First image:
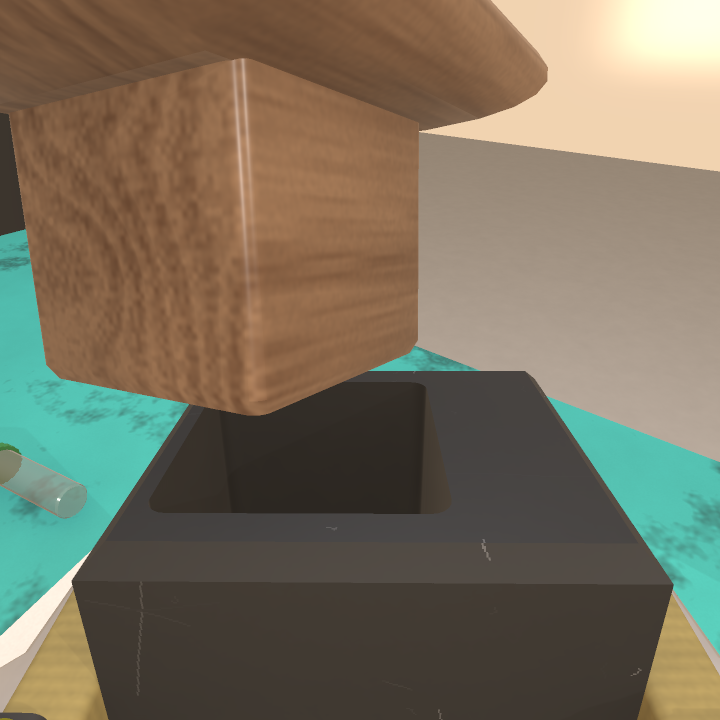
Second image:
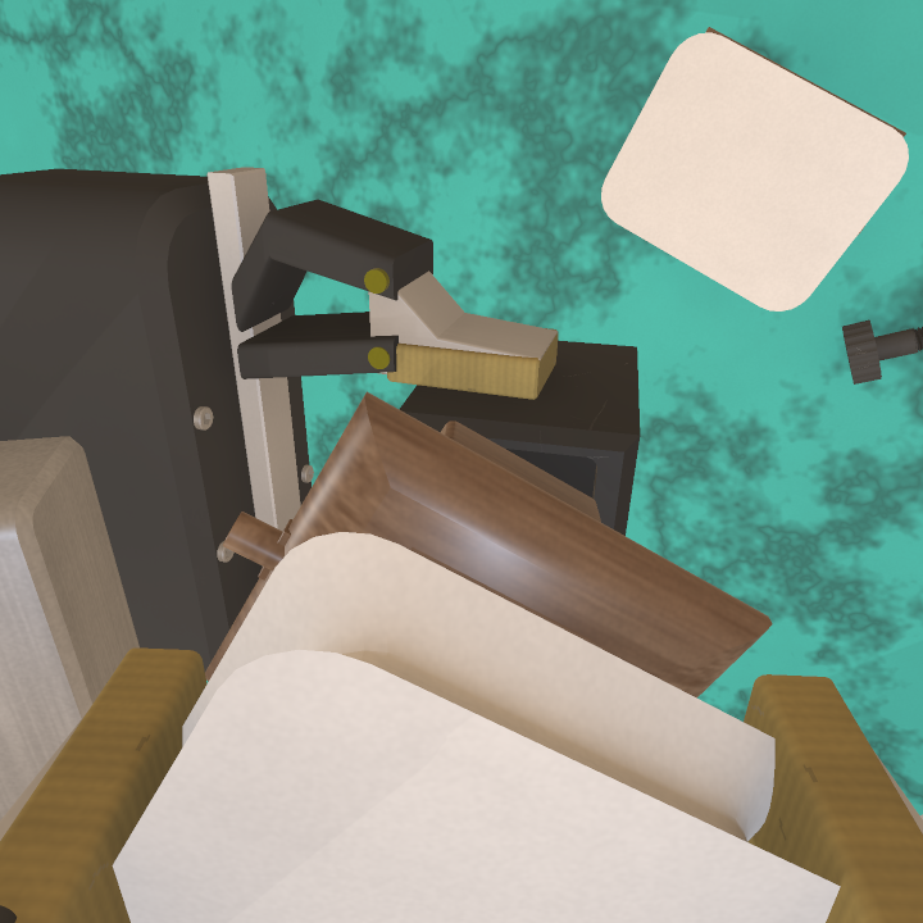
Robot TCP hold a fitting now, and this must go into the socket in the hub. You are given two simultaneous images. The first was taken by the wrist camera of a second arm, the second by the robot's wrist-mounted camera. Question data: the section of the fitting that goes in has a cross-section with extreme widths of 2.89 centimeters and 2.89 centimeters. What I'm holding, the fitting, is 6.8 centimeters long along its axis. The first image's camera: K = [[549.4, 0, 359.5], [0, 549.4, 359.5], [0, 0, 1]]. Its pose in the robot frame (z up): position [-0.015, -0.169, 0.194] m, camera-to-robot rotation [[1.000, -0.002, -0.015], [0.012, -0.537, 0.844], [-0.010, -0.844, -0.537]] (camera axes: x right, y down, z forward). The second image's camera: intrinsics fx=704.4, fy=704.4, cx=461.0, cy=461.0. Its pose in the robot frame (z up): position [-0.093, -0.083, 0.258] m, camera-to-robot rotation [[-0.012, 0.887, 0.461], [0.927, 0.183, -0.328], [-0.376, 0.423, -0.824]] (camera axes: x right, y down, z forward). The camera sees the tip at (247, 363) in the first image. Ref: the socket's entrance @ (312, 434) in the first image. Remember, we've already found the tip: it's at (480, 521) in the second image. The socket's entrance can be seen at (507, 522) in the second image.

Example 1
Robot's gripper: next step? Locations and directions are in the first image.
Swing the fitting's rear end 10° toward the viewer, pivoting on its tip. Twist it 30° anticlockwise, as seen from its rear end. Shift the fitting 6.9 mm to the right and 2.3 mm away from the viewer. Then slide it straight in.
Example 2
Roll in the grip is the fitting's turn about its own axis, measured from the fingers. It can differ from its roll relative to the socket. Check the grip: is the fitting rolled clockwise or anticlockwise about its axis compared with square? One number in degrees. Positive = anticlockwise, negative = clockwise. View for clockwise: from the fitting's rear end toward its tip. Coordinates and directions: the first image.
-30
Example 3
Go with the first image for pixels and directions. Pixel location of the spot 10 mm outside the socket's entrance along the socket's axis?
(308, 359)
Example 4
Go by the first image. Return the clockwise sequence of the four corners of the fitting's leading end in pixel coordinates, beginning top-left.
(53, 377), (240, 334), (413, 351), (259, 417)
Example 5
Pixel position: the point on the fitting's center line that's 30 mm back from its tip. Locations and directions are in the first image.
(227, 65)
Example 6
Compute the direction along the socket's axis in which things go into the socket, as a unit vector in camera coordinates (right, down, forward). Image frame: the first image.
[0.01, 0.93, 0.38]
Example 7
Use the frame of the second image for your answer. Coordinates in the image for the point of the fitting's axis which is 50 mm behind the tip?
(472, 762)
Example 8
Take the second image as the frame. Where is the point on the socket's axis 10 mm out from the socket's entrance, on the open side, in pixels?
(499, 551)
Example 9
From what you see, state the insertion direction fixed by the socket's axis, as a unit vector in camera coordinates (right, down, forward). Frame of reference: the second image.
[0.21, -0.45, 0.87]
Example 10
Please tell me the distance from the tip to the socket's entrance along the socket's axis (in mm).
10.9 mm
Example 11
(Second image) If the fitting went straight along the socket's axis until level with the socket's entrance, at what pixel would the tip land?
(491, 490)
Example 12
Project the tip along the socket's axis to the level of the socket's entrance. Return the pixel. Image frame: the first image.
(254, 448)
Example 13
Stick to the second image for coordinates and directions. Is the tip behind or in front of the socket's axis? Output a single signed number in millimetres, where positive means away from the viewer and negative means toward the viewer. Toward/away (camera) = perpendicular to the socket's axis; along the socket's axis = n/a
-5.5
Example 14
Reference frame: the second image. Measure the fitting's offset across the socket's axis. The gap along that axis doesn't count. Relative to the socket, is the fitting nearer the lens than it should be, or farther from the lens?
Nearer
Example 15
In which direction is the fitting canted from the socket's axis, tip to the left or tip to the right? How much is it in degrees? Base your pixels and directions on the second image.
Left, 9°
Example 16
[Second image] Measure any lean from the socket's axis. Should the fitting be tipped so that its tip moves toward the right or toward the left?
Its tip should move toward the right.
